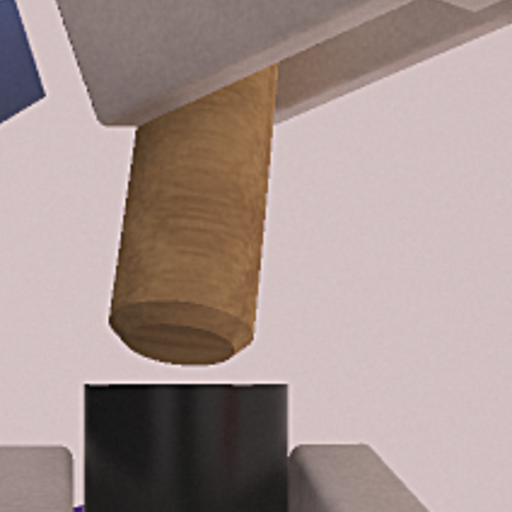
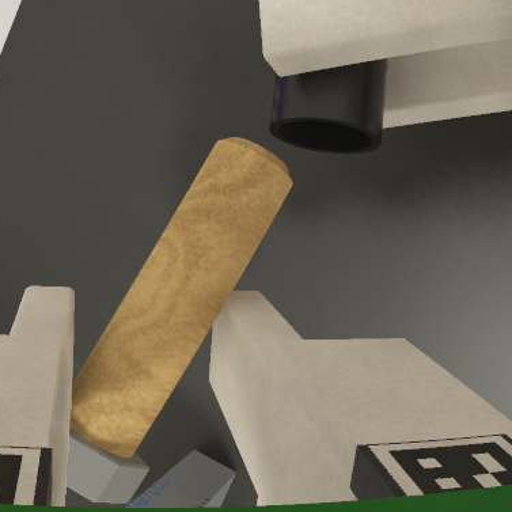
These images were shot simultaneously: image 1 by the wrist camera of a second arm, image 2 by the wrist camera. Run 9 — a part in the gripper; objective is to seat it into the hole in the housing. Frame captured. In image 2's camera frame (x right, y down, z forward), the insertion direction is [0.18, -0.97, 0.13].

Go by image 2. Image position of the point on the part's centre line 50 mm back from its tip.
(127, 378)

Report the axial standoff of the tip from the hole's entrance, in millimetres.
4.4 mm

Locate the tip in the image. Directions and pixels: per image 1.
(179, 345)

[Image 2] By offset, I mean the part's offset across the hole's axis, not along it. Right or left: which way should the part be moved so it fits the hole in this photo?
right

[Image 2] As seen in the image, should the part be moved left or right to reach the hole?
Right

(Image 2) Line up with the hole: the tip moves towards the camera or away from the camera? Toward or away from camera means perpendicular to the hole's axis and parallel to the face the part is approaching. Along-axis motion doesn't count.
Towards

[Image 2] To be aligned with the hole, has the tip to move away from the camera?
No

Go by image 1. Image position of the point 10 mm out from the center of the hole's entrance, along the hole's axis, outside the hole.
(185, 289)

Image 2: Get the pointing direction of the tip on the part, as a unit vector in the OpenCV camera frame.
[0.52, -0.85, 0.06]

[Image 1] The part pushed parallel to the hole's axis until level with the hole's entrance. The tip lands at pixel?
(179, 383)

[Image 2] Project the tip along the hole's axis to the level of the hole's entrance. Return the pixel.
(262, 134)

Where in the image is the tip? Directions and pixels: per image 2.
(259, 155)

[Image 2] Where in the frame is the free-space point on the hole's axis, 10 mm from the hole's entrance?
(318, 187)

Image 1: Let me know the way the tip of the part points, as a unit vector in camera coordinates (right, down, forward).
[-0.14, 0.93, -0.35]

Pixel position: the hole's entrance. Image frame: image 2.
(325, 136)

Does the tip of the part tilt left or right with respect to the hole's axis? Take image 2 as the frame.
Right

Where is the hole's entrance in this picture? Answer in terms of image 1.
(186, 384)

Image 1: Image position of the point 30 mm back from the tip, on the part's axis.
(205, 123)
